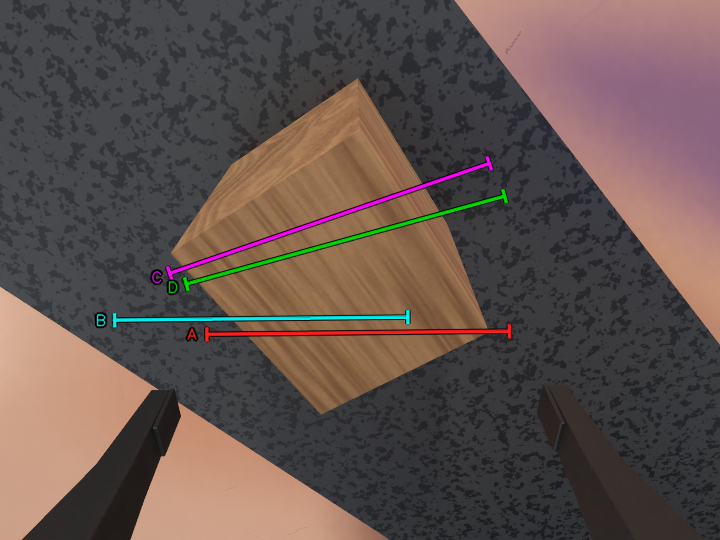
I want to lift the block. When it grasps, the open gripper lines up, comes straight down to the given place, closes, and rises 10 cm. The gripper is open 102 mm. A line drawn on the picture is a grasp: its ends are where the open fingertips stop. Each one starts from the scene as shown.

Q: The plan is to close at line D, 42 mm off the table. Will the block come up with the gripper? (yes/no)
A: yes

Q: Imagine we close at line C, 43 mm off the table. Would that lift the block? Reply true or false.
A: true
